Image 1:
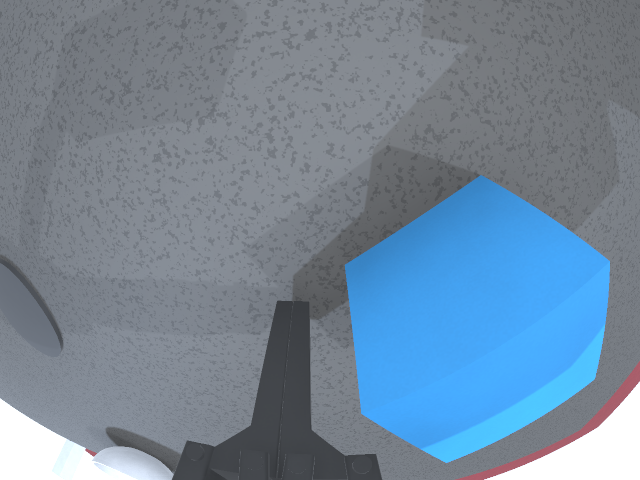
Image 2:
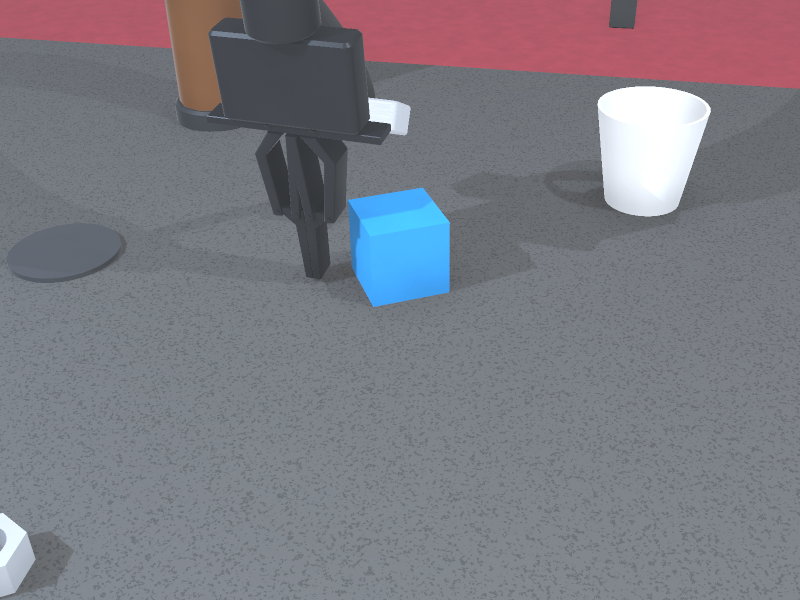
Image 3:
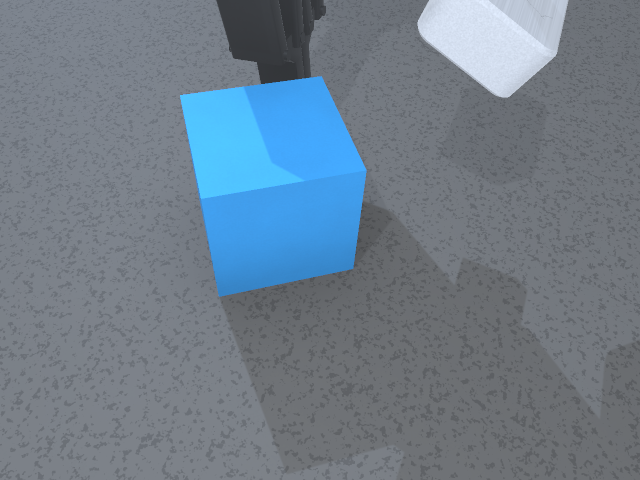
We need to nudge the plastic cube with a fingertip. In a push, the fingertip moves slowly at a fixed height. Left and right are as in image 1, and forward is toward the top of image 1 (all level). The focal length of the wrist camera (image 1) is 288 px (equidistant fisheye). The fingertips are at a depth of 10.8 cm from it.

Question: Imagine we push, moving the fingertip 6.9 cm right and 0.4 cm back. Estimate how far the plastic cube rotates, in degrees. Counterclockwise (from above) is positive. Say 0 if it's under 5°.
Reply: 40

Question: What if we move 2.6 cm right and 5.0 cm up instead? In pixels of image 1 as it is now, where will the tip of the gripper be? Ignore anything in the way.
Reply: [377, 438]
